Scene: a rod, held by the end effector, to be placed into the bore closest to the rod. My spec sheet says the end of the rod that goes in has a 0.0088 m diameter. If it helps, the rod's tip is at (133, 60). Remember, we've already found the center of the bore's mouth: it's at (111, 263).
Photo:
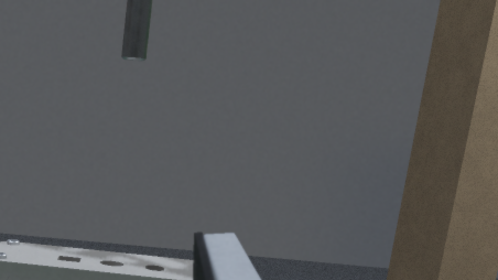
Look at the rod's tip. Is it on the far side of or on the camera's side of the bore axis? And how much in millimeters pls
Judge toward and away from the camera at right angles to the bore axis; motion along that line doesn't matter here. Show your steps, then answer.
Leading end at (133, 60), bore at (111, 263)
Gap along the axis ≈ 73.3 mm
Pushed straight in, it lands at (112, 263)
Its miss has a component of 0.1 px towards the camera
Scale that way ≈ 0.54 px/mm
Offset = 0.1 / 0.54 = 0.2 mm
Answer: 0.2 mm to the camera's side

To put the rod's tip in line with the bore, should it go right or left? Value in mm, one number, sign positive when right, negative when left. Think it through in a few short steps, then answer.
Leading end at (133, 60), bore at (111, 263)
Gap along the axis ≈ 73.3 mm
Pushed straight in, it lands at (112, 263)
Its miss has a component of 0.5 px right
Scale that way ≈ 2.68 px/mm
Offset = 0.5 / 2.68 = 0.2 mm
Answer: -0.2

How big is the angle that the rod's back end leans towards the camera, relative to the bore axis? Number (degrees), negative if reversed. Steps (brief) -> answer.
If it were straight, the rod would be seen about 92° from end-on
It's seen about 92° from end-on
Its back end leans 92 - 92 = 0°
Answer: 0

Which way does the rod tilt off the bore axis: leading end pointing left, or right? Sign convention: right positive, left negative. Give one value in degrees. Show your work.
Leading end at (133, 60)
10 mm back along its center line: (136, 30)
If it were straight, that would be at (136, 30)
The difference has a component of 0.0 px right
At about 2.88 px/mm, that's 0.0 / 2.88 = 0.0 mm
Its back end leans asin(0.0 / 10) = 0° that way
Answer: 0
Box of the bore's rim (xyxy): [99, 260, 124, 266]
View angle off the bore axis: 78°
